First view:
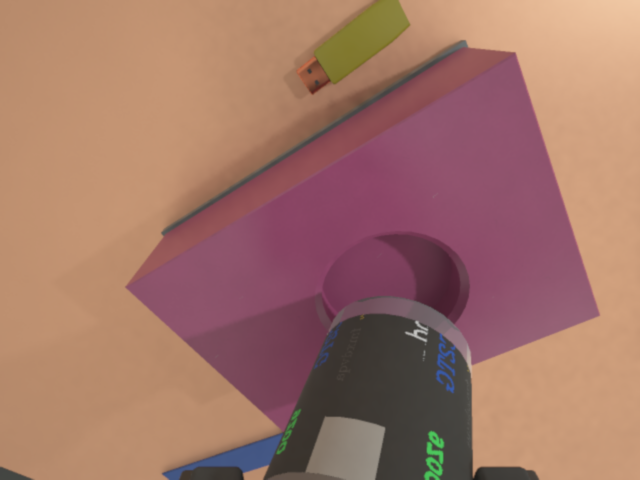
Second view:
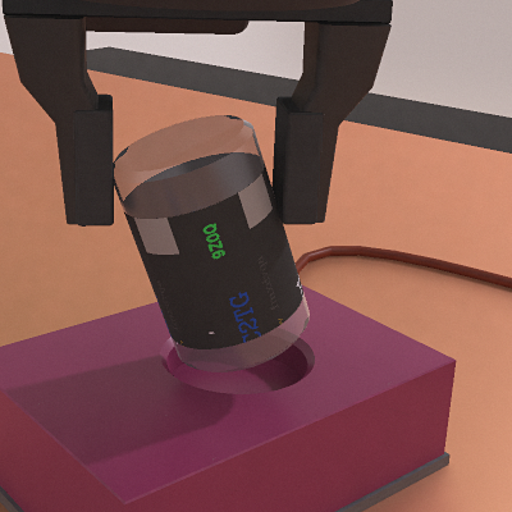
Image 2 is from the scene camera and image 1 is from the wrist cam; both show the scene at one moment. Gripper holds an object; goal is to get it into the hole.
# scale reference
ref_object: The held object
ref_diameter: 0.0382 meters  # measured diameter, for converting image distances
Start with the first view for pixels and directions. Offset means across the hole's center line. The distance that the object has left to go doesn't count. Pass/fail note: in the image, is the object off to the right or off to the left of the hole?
Off to the left
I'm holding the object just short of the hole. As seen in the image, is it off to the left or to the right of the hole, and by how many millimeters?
To the left, 2 mm
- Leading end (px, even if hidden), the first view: [397, 346]
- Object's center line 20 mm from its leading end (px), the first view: [383, 408]
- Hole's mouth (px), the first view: [391, 298]
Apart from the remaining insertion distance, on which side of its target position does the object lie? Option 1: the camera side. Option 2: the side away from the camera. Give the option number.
2
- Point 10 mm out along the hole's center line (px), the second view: [238, 323]
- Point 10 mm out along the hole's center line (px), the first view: [397, 322]
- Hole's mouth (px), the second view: [237, 354]
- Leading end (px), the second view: [244, 335]
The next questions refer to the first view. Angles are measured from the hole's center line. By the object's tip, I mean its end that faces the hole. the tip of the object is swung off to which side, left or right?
right
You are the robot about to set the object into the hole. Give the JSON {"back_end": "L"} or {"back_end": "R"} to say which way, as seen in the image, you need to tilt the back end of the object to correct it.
{"back_end": "R"}
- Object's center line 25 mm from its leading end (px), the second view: [218, 257]
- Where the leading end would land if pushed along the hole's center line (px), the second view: [243, 369]
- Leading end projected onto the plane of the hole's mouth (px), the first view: [390, 321]
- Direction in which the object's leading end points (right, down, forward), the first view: [0.32, -0.49, 0.81]
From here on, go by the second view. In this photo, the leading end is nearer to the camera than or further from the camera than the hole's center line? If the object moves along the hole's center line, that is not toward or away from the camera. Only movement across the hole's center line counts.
Nearer
